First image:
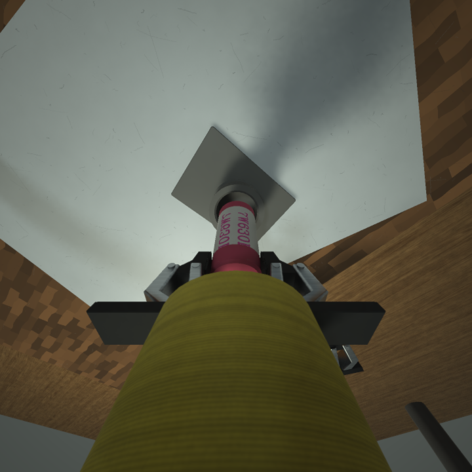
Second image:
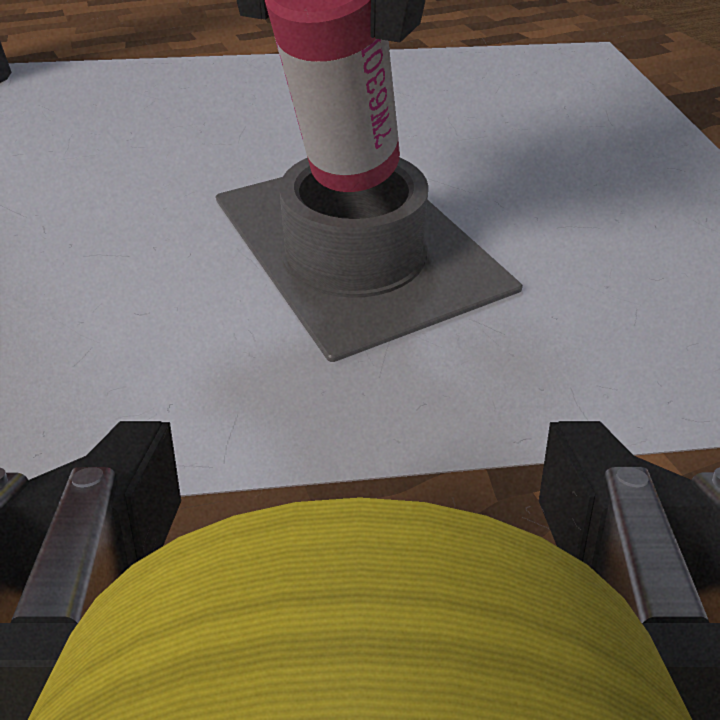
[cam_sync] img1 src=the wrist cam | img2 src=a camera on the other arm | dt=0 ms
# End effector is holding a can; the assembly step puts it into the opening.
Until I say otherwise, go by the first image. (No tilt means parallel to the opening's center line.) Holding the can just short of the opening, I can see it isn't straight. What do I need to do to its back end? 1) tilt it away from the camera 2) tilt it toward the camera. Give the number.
2

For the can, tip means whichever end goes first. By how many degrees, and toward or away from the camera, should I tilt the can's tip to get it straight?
18 degrees, away from the camera.

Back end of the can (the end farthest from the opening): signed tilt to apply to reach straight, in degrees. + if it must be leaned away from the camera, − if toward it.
-18°

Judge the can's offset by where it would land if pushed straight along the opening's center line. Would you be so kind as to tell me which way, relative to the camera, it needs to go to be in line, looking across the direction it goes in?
Away from the camera

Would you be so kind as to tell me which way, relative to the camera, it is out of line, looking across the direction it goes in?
Toward the camera

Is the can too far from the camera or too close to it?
Too close to the camera, by 1.1 mm.
